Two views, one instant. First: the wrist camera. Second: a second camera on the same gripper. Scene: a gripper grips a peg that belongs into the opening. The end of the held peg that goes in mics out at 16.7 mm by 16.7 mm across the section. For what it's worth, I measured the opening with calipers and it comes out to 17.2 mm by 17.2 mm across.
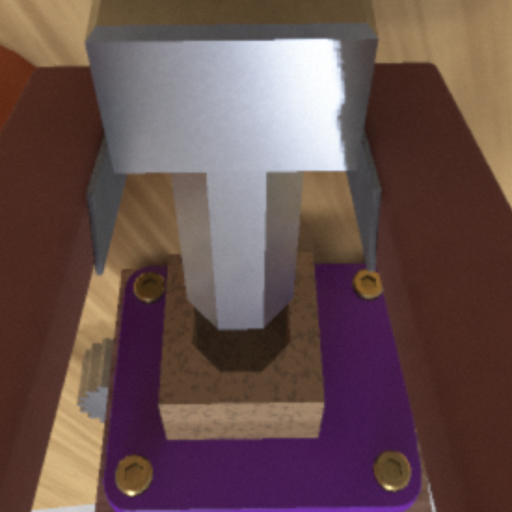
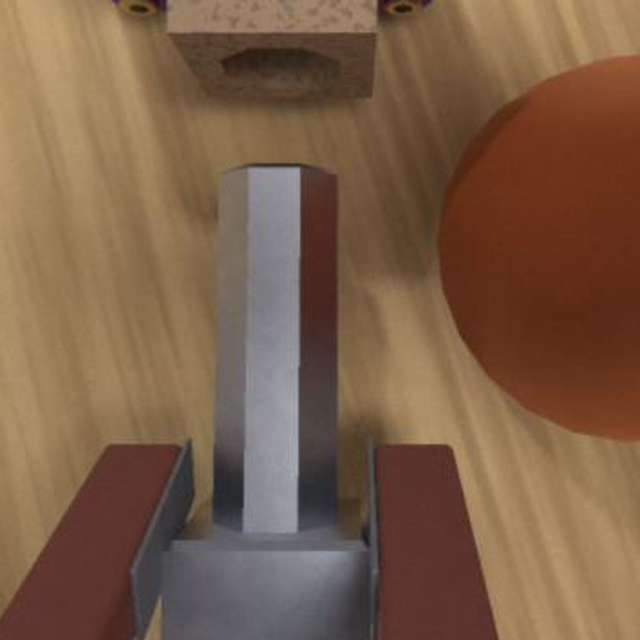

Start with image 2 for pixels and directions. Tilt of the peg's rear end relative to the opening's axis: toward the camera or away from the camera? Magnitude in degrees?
Away, 0.1°
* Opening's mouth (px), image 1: [241, 323]
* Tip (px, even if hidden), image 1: [240, 280]
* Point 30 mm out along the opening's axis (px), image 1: [239, 236]
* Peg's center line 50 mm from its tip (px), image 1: [235, 77]
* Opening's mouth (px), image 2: [282, 69]
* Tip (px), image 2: [280, 174]
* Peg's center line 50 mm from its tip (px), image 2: [276, 529]
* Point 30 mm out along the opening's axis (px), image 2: [279, 271]
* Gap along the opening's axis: 15.8 mm
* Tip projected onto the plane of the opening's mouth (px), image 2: [282, 69]
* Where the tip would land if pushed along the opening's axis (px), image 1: [241, 322]
